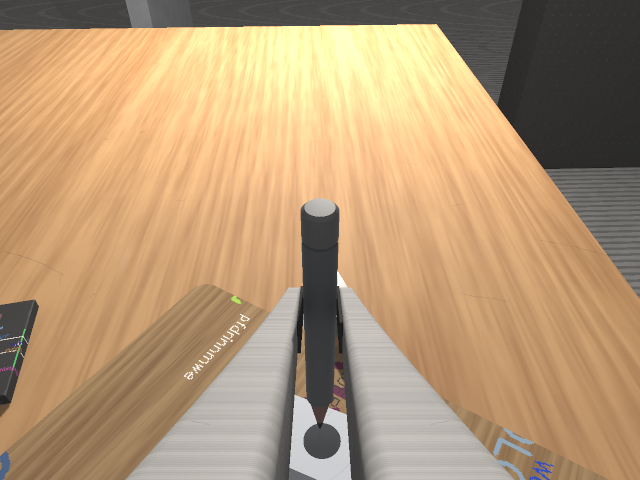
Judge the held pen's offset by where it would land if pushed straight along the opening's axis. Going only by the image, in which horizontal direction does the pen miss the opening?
Leftward
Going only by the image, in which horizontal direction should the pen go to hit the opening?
Rightward
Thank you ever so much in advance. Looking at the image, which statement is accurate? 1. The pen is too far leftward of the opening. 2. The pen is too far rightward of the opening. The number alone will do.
1
